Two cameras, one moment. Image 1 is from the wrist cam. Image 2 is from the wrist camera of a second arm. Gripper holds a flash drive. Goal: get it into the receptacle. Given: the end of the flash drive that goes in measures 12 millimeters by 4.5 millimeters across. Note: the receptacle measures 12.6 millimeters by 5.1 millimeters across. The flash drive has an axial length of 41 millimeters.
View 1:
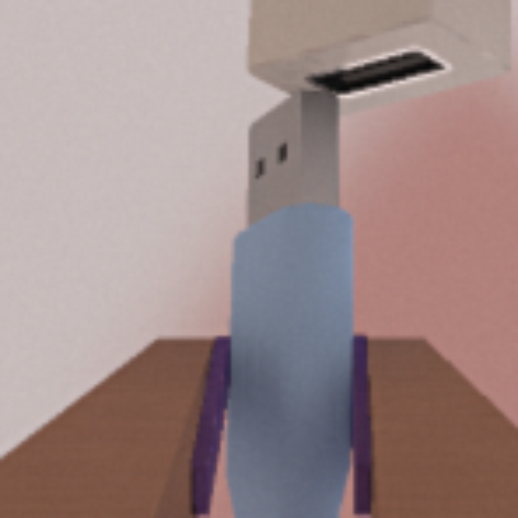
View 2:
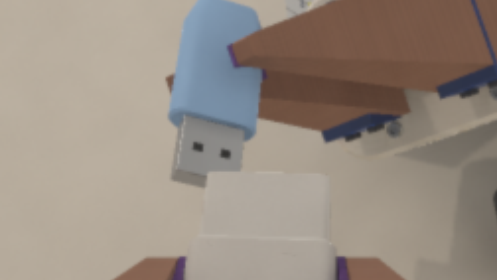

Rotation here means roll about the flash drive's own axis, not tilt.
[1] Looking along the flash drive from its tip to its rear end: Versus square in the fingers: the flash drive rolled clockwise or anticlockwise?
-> Anticlockwise
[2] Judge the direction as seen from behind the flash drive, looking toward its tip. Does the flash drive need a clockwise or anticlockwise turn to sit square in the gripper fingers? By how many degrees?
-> Anticlockwise, 27 degrees
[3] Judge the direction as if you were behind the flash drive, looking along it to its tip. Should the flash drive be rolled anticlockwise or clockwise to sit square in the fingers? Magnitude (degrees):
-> Anticlockwise, 27 degrees
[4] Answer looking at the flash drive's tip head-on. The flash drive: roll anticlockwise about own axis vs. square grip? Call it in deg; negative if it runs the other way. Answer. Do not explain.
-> 27
